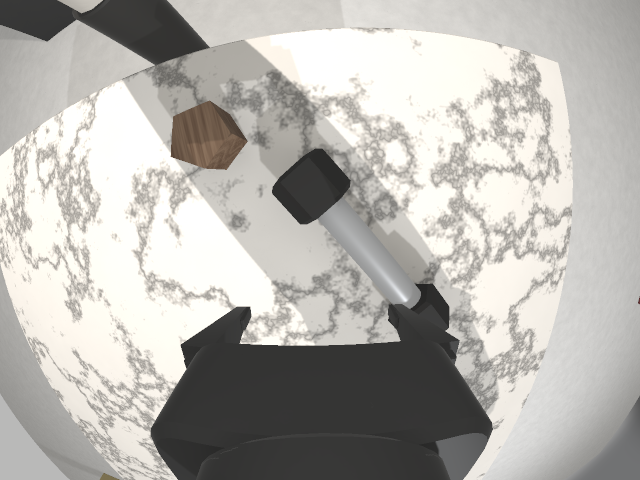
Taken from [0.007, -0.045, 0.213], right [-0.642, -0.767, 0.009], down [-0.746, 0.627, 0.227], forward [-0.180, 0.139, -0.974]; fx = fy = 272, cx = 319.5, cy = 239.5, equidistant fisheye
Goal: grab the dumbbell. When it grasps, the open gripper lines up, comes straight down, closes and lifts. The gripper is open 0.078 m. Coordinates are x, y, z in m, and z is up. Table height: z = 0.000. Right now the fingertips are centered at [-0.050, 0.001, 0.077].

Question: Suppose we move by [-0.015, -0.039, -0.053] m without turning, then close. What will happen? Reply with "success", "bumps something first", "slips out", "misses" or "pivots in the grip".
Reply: slips out

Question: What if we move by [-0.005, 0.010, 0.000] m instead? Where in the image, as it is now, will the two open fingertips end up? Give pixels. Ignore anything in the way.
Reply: [245, 326] and [378, 324]

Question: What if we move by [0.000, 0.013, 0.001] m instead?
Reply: [235, 323] and [369, 323]
